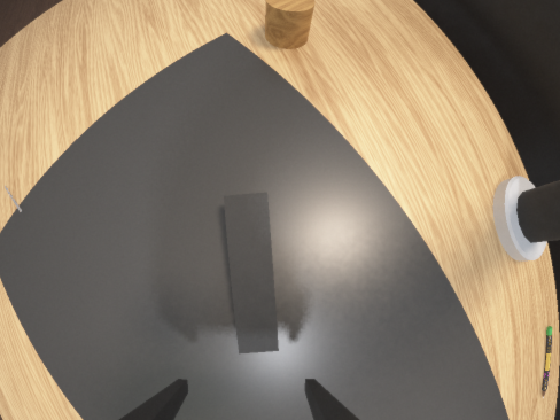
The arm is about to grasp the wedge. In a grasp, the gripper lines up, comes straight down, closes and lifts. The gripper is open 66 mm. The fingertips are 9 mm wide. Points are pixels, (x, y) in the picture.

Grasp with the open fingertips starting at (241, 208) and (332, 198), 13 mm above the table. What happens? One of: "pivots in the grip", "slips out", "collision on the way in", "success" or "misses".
collision on the way in
